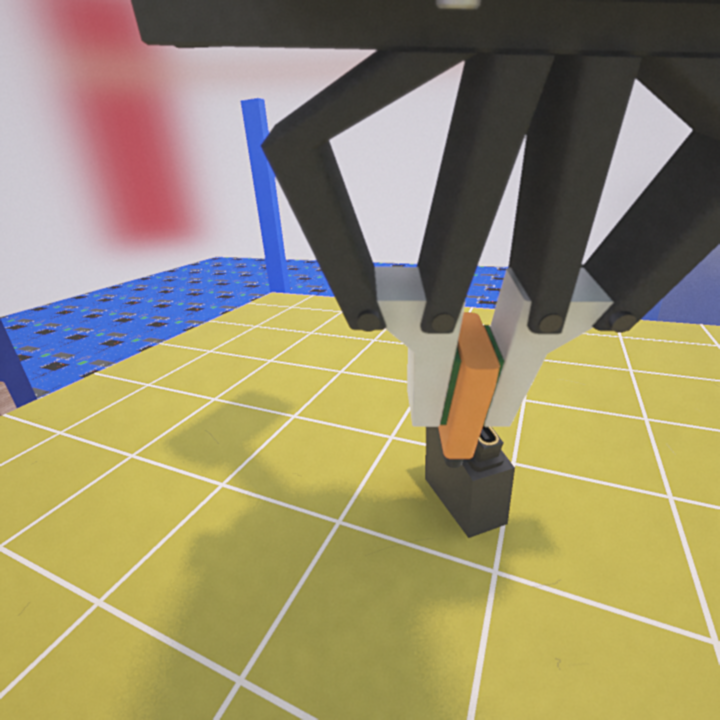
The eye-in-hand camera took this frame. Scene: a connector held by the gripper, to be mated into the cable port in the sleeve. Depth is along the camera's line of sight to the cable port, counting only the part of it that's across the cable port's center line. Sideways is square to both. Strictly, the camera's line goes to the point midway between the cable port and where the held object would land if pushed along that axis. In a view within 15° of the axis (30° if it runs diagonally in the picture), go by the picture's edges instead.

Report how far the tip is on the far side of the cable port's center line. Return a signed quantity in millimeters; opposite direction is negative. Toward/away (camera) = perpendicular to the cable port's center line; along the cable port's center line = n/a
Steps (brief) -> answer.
Tip at [448, 439], cable port at [474, 418]
Gap along the axis ≈ 5.5 mm
Pushed straight in, it lands at [445, 450]
Its miss has a component of 38.8 px toward the camera
Scale that way ≈ 2.26 px/mm
Offset = 38.8 / 2.26 = 17.2 mm
Final answer: -17.2
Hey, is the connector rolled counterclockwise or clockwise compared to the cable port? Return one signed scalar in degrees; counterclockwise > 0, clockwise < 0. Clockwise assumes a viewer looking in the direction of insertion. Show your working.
Across its tip, its midline runs from [440, 439] to [456, 439]
Matched to the cable port, that would run from [440, 441] to [455, 436]
So it's rolled about 19° clockwise
Final answer: -19
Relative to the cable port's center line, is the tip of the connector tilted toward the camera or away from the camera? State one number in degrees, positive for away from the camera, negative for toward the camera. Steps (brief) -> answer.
If it were straight, the connector would be seen about 42° from end-on
It's seen about 40° from end-on
Its rear end leans 42 - 40 = 2° toward the camera, so its tip points away from the camera
Final answer: 2
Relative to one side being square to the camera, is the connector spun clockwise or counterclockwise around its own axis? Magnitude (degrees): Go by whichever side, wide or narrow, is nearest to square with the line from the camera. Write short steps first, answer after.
Across its tip, its midline runs from [440, 439] to [456, 439]
Square to the camera, that would run from [440, 436] to [456, 441]
So it's rolled about 21° counterclockwise
Final answer: 21° counterclockwise
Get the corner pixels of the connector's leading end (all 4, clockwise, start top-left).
[435, 413], [450, 413], [463, 468], [445, 468]
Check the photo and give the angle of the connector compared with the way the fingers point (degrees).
0
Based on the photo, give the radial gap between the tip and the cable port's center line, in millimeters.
18.2
